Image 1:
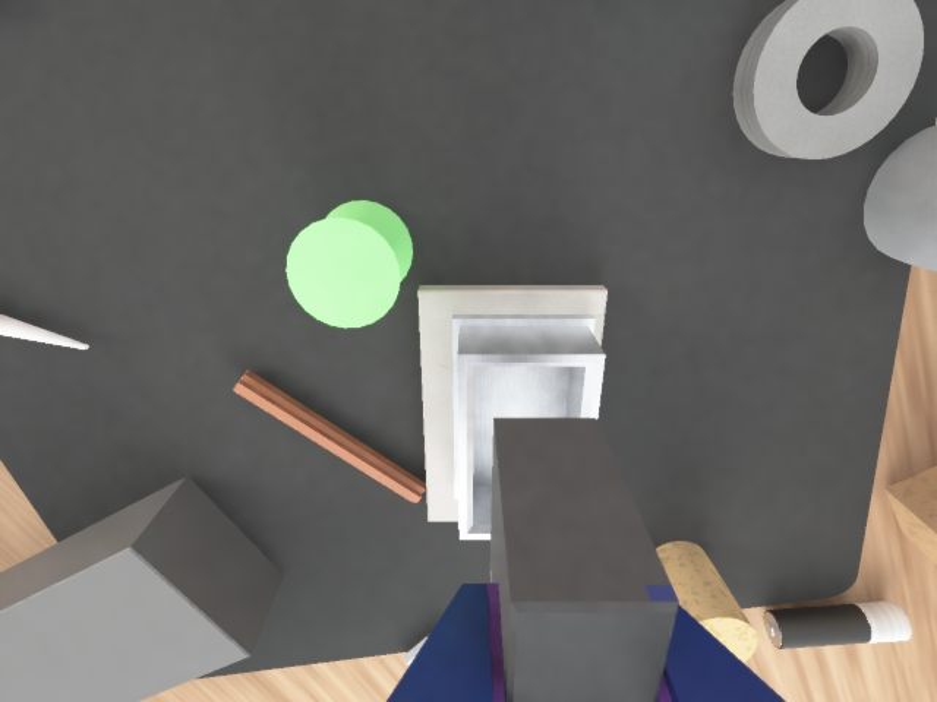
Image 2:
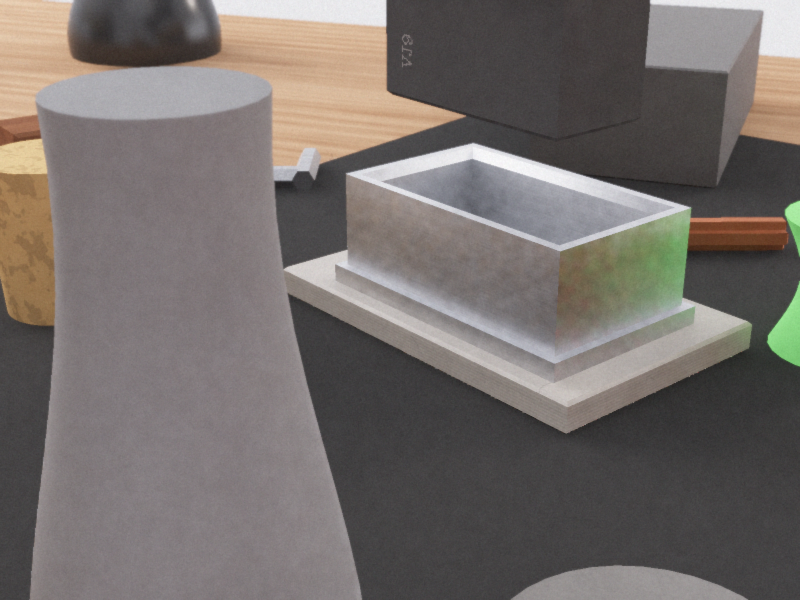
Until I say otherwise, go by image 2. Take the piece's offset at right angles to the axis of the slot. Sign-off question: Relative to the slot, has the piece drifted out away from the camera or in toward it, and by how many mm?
In toward the camera, 0.7 mm

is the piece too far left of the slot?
yes
